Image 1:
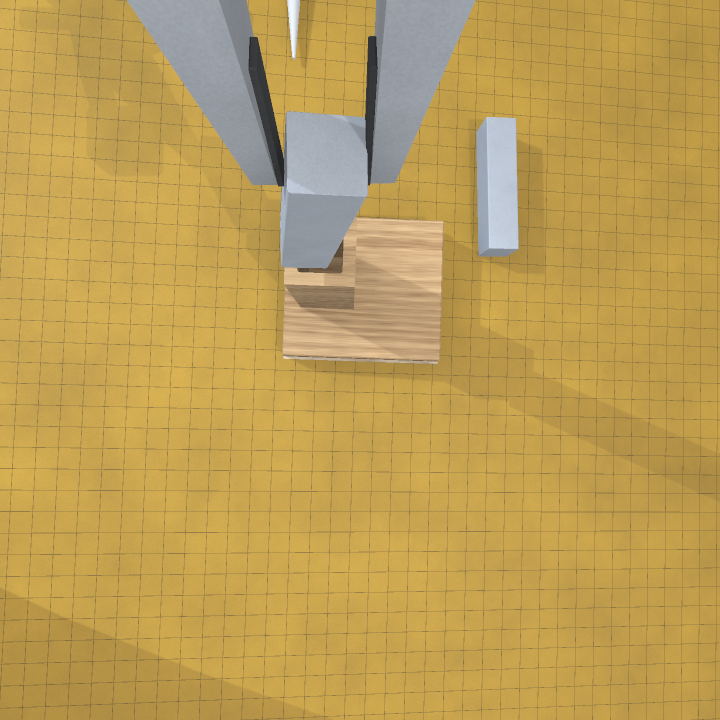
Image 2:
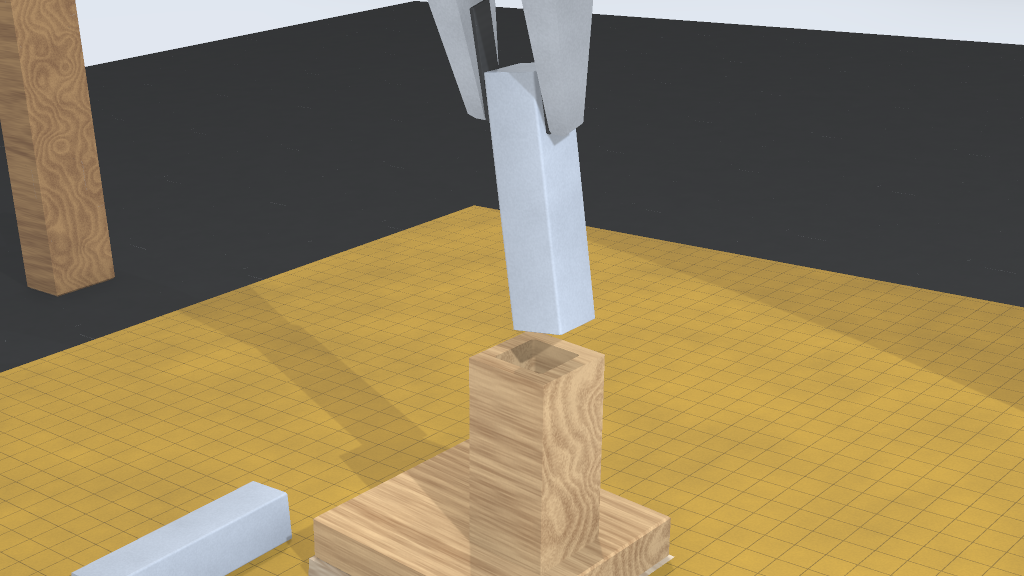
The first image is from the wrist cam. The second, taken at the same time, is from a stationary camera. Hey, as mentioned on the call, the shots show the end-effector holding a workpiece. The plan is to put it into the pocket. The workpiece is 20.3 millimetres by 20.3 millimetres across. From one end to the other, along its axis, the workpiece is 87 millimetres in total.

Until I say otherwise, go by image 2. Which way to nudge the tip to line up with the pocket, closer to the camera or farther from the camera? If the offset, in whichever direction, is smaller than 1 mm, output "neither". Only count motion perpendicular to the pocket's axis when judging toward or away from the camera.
farther

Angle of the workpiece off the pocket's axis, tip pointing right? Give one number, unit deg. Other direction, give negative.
7

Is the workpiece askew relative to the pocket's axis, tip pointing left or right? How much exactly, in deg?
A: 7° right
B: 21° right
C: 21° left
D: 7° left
A
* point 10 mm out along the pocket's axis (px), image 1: [319, 244]
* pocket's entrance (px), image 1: [320, 250]
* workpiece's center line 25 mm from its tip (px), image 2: [546, 252]
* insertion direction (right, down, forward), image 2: [-0.01, 0.93, 0.37]
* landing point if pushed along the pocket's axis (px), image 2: [553, 359]
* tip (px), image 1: [304, 244]
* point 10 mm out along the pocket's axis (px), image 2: [537, 329]

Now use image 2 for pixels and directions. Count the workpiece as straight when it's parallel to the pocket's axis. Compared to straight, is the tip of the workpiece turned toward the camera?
Yes

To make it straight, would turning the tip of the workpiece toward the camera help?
No
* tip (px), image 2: [554, 323]
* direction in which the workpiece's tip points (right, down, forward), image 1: [-0.19, 0.01, 0.98]
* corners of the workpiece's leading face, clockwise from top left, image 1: [280, 220], [326, 222], [327, 268], [281, 267]
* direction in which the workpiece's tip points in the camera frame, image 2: [0.11, 0.96, 0.25]
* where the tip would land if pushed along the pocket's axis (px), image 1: [307, 252]

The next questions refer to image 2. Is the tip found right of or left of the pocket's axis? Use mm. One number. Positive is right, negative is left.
5.7
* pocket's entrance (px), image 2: [537, 356]
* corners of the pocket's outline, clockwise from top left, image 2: [493, 357], [533, 338], [580, 355], [541, 374]
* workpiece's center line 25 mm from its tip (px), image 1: [308, 227]
